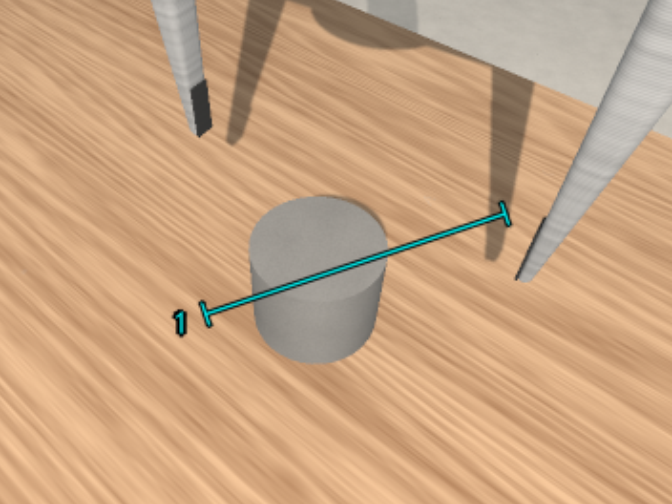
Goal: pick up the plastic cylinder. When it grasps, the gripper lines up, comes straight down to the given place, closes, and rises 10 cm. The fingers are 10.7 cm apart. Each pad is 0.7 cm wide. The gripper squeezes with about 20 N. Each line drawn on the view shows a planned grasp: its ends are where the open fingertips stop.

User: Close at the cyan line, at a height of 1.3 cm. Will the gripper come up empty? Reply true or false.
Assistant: false
